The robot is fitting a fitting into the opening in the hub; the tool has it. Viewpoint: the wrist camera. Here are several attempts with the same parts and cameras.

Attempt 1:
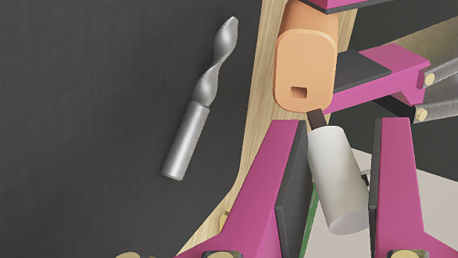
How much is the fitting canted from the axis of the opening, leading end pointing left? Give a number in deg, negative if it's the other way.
13
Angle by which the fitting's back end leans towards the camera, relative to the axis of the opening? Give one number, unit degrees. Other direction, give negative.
0
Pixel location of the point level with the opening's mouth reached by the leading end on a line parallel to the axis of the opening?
(316, 93)
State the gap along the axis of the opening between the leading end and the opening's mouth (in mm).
11.3 mm

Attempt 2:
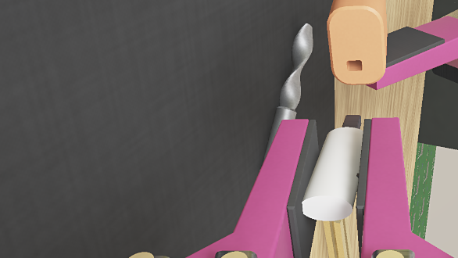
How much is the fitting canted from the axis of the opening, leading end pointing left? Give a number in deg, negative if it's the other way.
-4
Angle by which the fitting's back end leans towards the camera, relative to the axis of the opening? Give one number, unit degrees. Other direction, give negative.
4
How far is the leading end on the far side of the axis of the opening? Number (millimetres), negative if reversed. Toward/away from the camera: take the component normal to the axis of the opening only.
2.2
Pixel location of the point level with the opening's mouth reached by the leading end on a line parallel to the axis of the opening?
(359, 73)
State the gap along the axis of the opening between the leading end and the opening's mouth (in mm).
28.4 mm

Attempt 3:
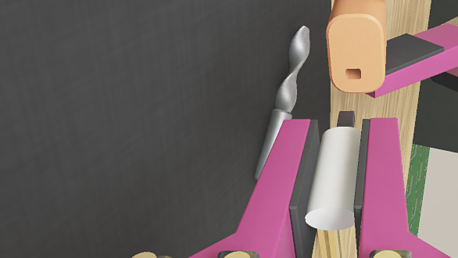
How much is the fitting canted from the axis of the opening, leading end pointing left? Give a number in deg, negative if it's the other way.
0
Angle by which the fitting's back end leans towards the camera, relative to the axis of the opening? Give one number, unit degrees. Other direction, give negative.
0
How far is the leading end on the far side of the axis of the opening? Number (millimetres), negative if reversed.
0.0
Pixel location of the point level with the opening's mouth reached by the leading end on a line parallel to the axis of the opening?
(353, 74)
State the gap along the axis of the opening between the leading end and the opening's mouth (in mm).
25.0 mm

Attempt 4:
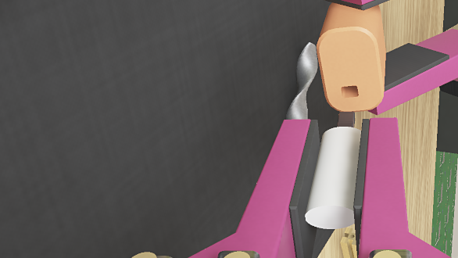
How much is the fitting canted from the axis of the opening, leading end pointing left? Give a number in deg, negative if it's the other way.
0
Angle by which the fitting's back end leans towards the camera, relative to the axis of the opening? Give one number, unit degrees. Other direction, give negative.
0
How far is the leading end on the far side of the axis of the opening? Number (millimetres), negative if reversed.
1.5
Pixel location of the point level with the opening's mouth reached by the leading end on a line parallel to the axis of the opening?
(350, 96)
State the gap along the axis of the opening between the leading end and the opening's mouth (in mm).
11.2 mm
